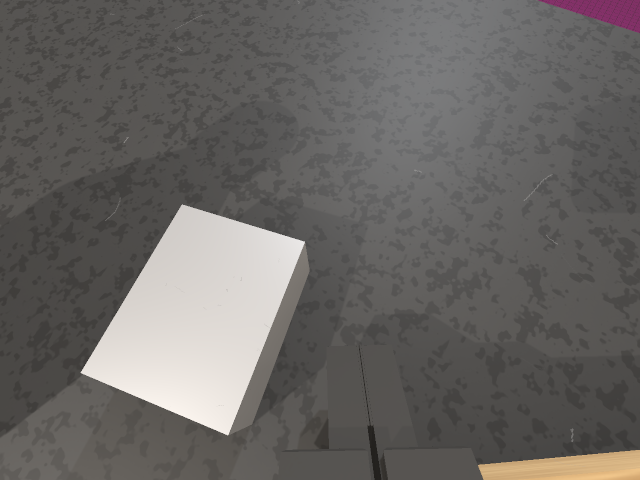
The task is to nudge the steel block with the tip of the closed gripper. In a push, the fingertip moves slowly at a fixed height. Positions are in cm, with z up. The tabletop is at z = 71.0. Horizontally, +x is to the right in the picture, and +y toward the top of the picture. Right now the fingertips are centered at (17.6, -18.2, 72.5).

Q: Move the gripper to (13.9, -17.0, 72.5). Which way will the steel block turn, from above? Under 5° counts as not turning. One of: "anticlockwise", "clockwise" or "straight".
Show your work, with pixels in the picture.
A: The push goes from (358, 362) to (252, 325).
In the picture, it goes mostly left.
The center of mass is at (216, 312).
The push's line passes through the center of mass.
Pushing left, through the center of mass, slides it with almost no turn.
Answer: straight
